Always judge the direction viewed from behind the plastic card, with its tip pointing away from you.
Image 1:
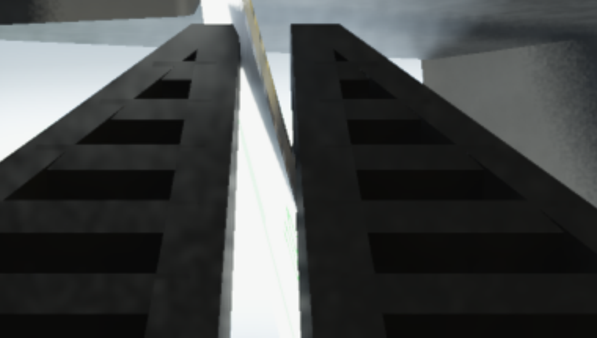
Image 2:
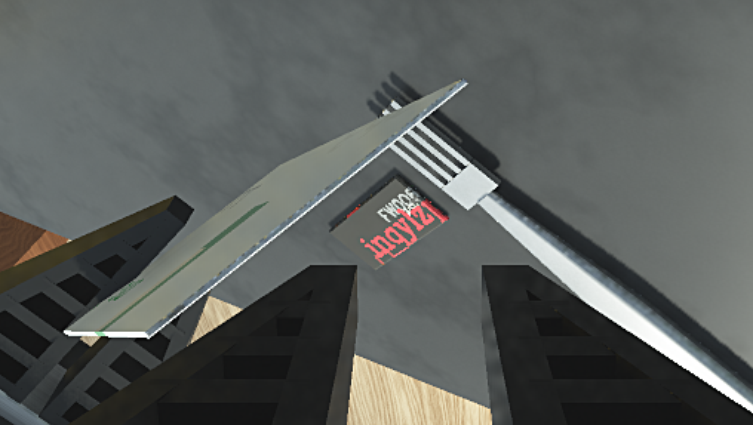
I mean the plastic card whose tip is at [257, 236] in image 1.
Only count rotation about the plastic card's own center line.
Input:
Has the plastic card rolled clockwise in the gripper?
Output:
no
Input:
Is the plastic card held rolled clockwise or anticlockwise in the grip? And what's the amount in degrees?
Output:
anticlockwise, 15°
